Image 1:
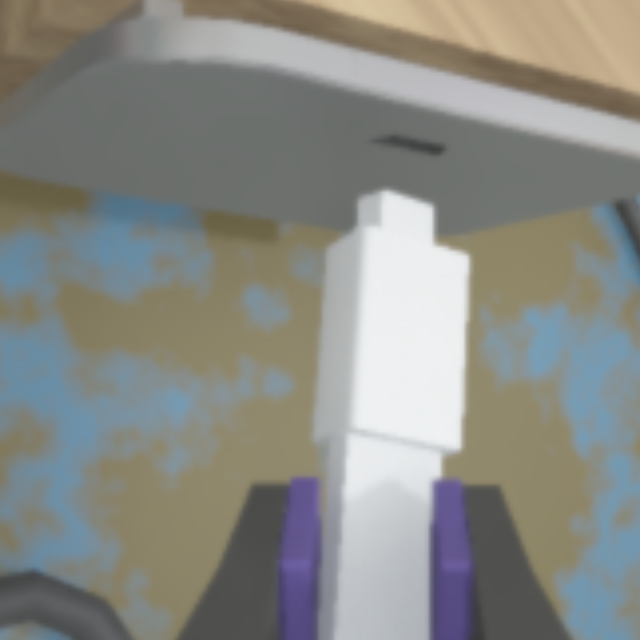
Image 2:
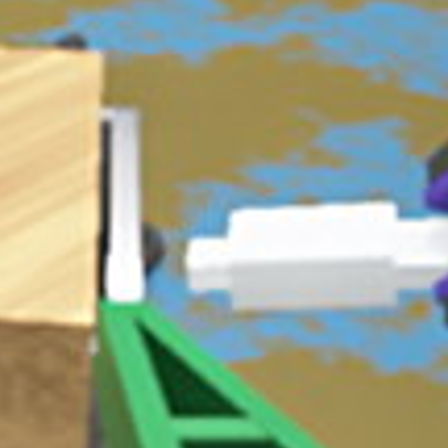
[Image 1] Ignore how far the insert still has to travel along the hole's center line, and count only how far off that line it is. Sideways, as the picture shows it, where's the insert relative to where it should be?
Too far left
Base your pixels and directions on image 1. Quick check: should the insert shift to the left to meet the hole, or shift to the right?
It should shift to the right.
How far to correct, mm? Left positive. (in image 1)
-0.8 mm
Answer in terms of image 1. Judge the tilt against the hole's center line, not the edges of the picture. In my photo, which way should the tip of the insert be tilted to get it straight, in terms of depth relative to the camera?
Toward the camera
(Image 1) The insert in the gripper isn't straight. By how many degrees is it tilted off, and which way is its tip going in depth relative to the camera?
12°, tip away from the camera
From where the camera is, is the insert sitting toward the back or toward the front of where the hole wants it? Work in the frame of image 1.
front
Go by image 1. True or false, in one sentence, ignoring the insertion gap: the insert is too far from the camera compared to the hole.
False, it is not too far from the camera.
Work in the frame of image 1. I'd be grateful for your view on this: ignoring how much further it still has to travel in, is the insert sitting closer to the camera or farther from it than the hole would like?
closer
